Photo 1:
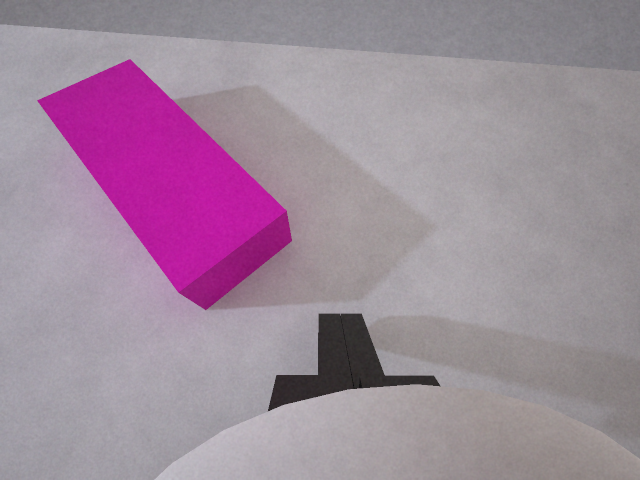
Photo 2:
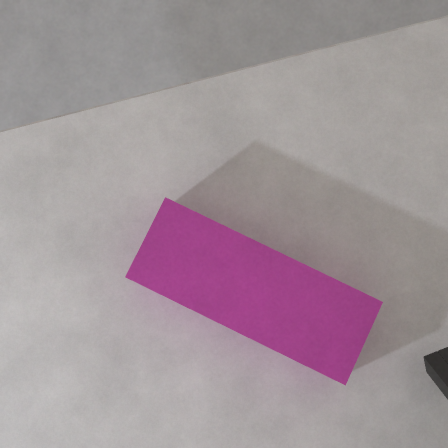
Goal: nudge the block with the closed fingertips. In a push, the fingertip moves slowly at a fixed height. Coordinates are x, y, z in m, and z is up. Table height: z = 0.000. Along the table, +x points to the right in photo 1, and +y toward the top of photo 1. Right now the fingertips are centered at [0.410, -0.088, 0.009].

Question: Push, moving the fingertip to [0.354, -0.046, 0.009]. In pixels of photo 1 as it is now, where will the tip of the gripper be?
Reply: [229, 242]

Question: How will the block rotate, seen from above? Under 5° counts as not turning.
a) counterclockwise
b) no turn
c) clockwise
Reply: b
